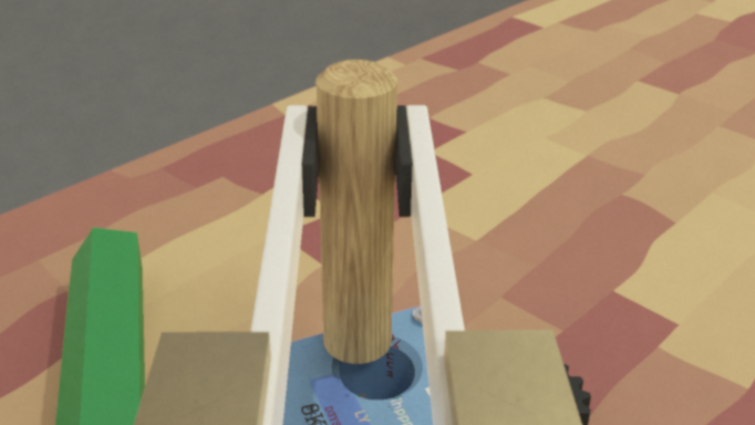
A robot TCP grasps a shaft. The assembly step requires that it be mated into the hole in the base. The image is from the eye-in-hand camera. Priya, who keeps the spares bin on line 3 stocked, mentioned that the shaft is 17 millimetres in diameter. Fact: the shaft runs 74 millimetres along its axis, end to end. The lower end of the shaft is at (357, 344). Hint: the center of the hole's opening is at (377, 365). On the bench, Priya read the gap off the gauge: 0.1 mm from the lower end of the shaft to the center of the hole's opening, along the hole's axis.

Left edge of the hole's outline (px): (339, 365)
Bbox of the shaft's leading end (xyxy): [330, 325, 384, 363]
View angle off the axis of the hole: 46 degrees
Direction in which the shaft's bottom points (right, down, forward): [0.00, 0.89, 0.46]
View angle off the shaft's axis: 47 degrees
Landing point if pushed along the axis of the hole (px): (357, 344)
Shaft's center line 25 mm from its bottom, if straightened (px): (357, 263)
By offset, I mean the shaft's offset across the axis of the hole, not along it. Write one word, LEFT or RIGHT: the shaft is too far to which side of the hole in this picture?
LEFT
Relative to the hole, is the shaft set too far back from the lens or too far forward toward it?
Too far back from the lens, 7 mm.
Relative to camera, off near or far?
Far
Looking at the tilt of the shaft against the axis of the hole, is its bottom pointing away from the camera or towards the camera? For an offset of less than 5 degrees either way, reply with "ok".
ok
